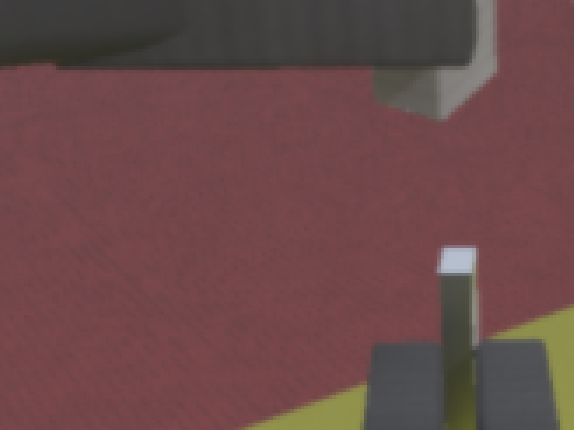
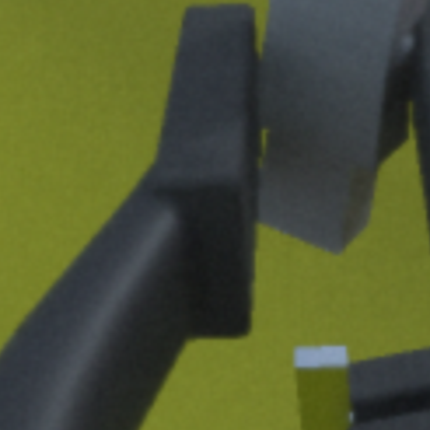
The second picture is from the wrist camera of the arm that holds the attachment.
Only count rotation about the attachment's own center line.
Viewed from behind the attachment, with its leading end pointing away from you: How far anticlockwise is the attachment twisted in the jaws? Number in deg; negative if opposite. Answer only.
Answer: -27.6
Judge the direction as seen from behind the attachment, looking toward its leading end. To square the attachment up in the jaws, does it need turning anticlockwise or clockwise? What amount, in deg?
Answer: anticlockwise, 27.6 degrees
